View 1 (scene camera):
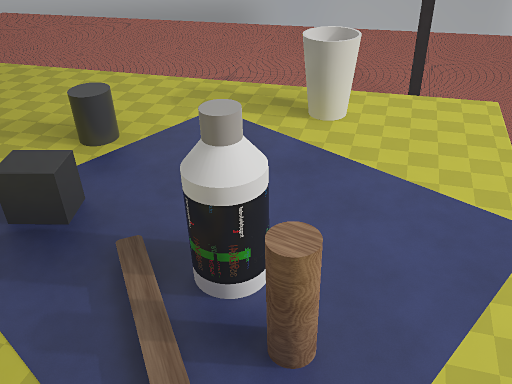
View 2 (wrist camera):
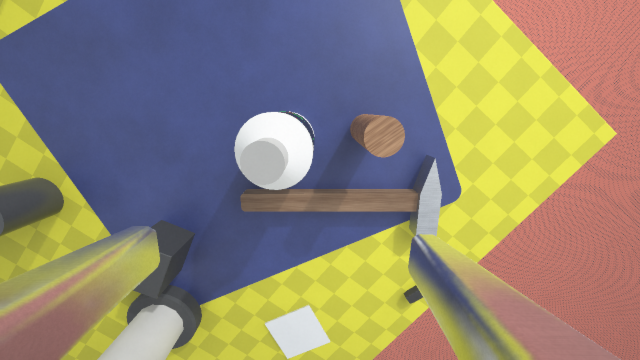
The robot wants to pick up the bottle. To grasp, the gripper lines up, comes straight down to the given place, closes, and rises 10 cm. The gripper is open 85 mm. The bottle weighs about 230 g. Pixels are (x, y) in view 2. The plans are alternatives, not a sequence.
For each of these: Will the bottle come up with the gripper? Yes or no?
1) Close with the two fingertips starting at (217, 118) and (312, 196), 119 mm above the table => Yes
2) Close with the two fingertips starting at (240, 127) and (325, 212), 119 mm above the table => Yes
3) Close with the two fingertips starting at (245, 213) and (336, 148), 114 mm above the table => No
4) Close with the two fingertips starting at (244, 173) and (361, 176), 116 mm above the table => No
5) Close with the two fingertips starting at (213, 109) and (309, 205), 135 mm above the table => Yes
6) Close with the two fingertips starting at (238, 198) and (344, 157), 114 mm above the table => No
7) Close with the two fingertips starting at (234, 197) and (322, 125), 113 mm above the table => Yes
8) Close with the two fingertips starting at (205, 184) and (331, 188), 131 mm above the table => No
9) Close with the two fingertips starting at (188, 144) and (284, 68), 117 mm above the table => No
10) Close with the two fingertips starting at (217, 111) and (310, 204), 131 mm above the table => Yes
